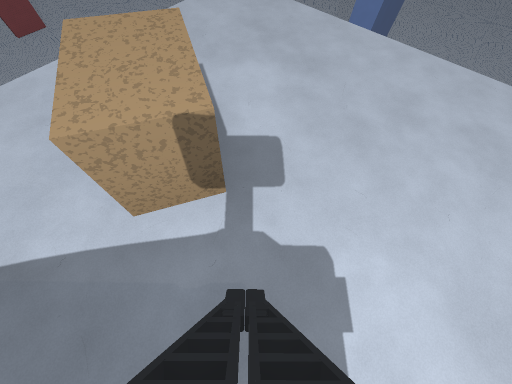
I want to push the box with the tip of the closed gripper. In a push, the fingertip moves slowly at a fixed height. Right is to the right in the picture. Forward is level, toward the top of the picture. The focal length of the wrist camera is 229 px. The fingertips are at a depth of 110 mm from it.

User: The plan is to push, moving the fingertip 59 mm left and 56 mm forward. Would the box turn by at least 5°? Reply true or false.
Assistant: true

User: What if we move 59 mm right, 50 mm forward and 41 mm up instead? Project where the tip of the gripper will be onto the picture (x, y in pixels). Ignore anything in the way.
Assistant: (384, 164)
